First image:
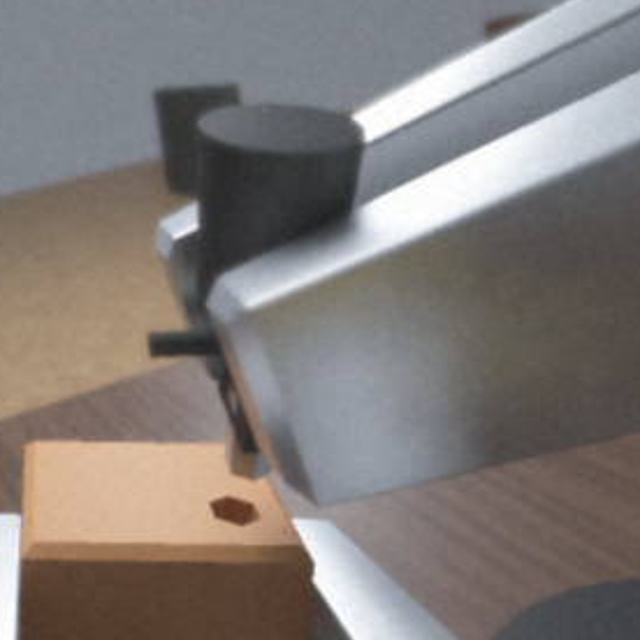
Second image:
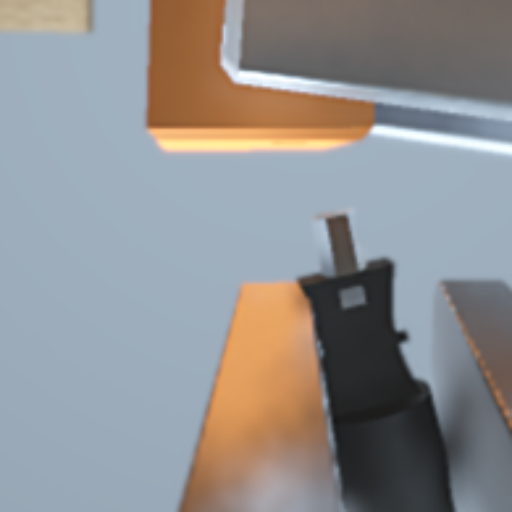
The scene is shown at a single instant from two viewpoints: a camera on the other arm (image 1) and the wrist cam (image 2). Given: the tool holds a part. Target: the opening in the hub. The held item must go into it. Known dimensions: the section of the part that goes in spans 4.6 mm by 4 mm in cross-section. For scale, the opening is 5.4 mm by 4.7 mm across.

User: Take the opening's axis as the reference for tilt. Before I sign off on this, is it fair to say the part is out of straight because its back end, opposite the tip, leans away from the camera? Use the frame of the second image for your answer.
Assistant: Yes

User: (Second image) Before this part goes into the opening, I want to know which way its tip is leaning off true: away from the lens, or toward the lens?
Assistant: Toward the lens

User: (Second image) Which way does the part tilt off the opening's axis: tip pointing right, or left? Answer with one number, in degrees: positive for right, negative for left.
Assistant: -10.9

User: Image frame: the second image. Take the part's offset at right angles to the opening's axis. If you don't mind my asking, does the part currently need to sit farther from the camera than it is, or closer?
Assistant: closer

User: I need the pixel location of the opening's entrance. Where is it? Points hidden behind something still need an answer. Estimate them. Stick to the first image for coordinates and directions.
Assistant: (234, 510)

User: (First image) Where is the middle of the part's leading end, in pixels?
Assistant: (247, 465)

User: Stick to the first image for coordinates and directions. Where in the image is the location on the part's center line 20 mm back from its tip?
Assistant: (265, 281)

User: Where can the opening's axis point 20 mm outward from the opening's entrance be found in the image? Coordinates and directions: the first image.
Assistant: (251, 326)

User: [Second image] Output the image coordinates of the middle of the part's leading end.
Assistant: (333, 213)

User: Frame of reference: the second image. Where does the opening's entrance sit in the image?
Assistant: (297, 142)

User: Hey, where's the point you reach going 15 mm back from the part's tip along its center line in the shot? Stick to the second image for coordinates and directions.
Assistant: (363, 365)

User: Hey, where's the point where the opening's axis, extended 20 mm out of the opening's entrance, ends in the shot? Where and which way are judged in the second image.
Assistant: (298, 350)

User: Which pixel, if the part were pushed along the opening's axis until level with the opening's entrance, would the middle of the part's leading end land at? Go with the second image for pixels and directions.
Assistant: (332, 142)

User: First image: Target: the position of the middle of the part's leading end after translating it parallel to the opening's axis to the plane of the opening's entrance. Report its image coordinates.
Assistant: (241, 531)

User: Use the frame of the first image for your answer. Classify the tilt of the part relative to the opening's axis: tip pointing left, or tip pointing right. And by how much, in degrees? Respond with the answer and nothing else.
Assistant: 0.0 degrees
